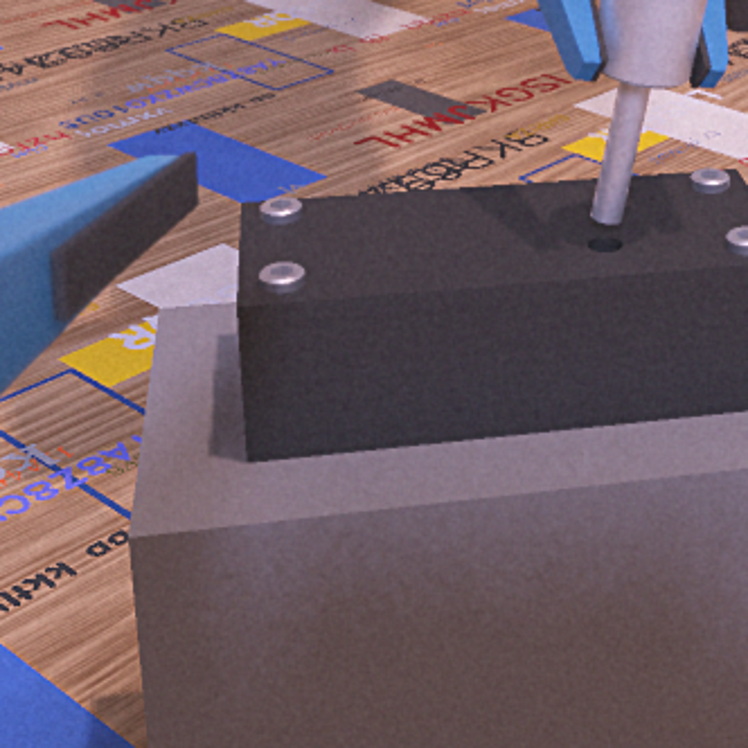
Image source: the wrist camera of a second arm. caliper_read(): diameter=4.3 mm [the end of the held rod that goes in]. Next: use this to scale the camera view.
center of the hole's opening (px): (605, 244)
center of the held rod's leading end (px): (606, 217)
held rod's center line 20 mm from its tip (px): (635, 81)
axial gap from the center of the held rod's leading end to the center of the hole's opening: 2.5 mm
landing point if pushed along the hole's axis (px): (605, 233)
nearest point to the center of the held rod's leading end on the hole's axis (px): (605, 228)
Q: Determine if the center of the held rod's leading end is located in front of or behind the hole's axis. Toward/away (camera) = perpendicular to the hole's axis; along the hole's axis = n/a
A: behind
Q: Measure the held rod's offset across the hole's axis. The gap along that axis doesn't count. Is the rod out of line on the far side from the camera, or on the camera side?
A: On the far side from the camera, 3.5 mm.
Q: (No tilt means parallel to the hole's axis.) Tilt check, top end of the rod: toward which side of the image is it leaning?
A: Right
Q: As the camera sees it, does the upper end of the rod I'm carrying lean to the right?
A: Yes
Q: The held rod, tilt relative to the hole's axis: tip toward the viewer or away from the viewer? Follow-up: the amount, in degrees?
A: 0°
